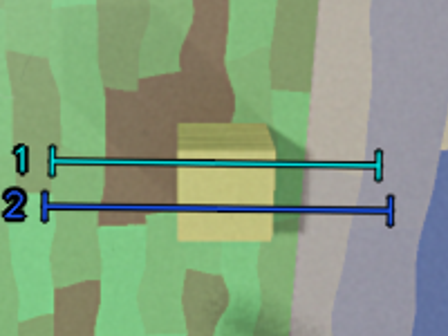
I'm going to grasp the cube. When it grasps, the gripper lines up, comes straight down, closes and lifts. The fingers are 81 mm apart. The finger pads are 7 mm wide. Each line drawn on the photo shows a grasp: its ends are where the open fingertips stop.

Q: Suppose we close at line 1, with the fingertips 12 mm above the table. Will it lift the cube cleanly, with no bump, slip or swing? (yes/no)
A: yes
